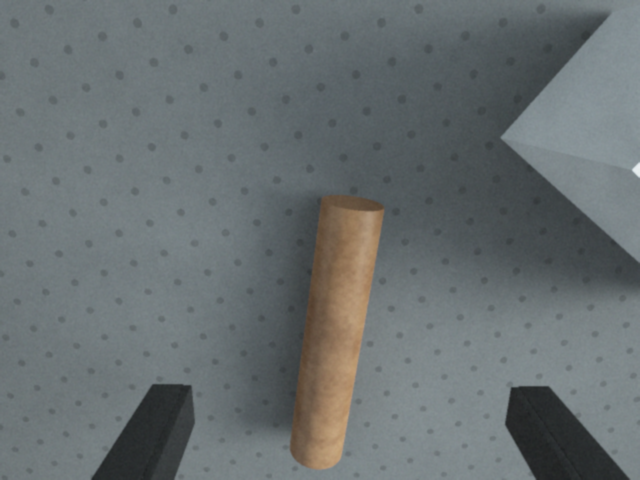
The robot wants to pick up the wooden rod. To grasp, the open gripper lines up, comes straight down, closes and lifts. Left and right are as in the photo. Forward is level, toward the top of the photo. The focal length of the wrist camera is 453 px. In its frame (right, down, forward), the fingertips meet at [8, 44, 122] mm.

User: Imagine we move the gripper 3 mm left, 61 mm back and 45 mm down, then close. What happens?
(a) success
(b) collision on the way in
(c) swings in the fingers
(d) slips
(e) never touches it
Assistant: e

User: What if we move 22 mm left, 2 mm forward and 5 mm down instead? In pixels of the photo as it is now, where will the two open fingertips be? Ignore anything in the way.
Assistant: [117, 386] and [422, 388]
